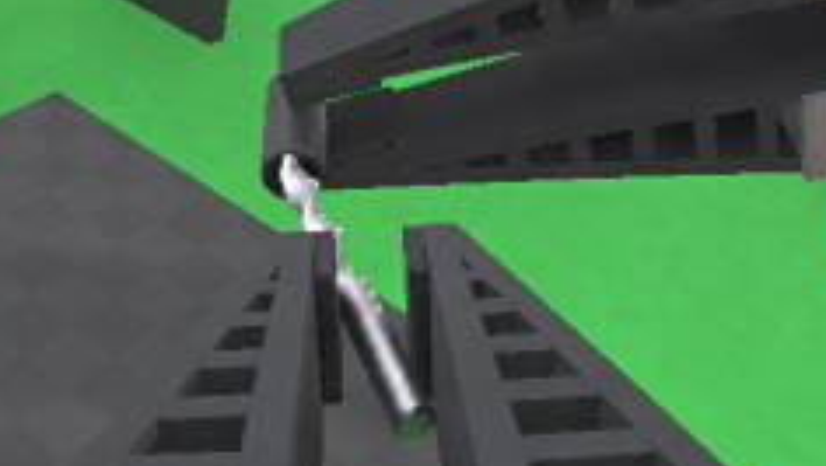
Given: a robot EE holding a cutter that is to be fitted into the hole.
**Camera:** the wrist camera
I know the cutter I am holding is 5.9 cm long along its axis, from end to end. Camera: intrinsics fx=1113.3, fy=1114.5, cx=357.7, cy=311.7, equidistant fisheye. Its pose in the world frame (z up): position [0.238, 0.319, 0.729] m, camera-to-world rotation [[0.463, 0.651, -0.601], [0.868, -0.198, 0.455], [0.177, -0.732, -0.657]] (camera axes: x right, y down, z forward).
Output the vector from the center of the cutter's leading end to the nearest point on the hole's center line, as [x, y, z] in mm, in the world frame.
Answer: [0.2, 0.7, -3.4]
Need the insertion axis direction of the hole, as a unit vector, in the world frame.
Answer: [-0.90, 0.44, 0.03]
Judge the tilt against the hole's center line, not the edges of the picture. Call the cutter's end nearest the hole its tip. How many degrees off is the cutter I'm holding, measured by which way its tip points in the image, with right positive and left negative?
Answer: -15°
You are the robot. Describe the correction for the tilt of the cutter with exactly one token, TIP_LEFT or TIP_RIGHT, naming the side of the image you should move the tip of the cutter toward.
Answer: TIP_RIGHT
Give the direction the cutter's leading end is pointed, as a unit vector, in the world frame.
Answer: [-0.97, 0.21, -0.11]
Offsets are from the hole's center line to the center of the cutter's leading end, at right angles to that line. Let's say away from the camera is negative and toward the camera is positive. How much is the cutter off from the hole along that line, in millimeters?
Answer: +3.4 mm
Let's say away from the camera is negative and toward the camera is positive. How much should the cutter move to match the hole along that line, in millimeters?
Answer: -3.4 mm
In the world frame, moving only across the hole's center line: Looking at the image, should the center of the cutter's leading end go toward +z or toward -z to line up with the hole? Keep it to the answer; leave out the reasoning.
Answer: -z
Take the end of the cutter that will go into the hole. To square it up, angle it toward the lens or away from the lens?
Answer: Toward the lens
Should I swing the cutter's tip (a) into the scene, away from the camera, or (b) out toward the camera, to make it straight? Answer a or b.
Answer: b
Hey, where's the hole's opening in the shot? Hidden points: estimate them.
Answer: [293, 176]
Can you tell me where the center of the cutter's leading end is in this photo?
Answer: [292, 168]
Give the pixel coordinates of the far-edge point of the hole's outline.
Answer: [293, 194]
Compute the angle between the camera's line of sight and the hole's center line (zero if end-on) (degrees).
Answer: 37°
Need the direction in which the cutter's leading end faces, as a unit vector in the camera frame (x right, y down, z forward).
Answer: [-0.28, -0.60, 0.75]
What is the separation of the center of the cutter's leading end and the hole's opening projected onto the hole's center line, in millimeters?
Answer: 2.6 mm
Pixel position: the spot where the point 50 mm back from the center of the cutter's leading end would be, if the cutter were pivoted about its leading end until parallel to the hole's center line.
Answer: [286, 417]
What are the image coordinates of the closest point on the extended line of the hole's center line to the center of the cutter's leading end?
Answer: [293, 186]
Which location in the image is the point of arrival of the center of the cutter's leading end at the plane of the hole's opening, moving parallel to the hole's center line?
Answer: [292, 158]
